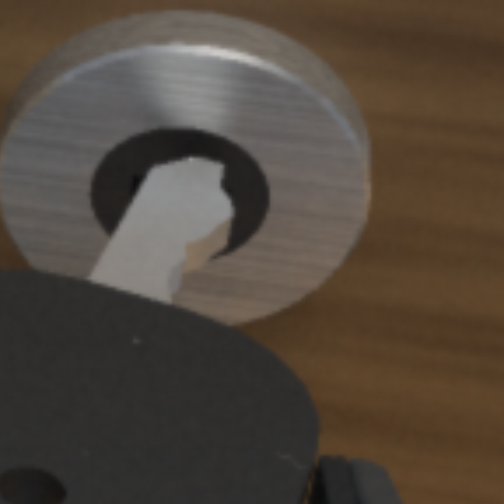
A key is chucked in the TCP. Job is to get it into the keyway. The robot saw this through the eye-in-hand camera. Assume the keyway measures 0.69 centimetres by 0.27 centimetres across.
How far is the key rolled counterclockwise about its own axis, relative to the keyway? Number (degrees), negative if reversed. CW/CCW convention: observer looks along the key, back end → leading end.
1
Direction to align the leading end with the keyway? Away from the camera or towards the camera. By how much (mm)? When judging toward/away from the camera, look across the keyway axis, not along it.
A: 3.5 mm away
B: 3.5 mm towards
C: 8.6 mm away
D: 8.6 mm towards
A
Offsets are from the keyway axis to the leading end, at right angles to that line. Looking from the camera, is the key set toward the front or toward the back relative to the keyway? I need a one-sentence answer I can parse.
It is set toward the front.
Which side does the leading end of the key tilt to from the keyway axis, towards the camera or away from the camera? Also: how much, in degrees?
away, 9°
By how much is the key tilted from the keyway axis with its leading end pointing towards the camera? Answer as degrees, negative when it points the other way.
-9
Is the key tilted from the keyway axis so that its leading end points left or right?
right
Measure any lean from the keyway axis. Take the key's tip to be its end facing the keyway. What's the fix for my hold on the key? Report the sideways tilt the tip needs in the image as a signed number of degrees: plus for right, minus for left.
-13°
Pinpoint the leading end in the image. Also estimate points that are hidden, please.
x=206, y=175
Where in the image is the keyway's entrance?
x=179, y=196
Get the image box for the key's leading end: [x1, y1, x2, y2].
[189, 156, 223, 194]
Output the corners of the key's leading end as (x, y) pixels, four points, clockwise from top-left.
x=195, y=156, x=223, y=164, x=217, y=194, x=189, y=186
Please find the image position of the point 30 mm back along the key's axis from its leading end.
x=86, y=401
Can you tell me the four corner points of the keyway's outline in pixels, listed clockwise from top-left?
x=133, y=175, x=231, y=189, x=224, y=217, x=127, y=203
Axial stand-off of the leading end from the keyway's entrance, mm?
1.8 mm
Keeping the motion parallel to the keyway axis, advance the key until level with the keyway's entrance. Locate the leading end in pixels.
x=207, y=159
